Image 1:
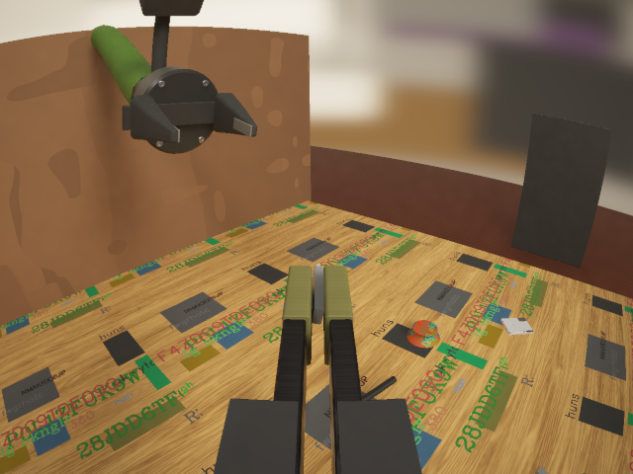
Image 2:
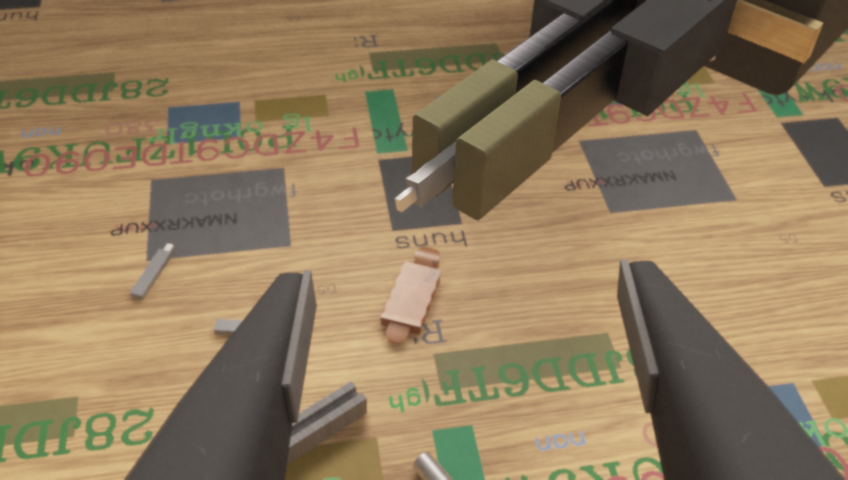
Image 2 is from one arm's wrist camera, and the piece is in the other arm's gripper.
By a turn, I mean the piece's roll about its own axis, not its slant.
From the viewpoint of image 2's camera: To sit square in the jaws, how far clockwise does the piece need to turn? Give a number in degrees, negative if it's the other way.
11

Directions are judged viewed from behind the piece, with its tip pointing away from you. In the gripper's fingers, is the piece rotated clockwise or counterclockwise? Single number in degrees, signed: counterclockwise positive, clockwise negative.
-11

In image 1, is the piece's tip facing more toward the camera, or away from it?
Away
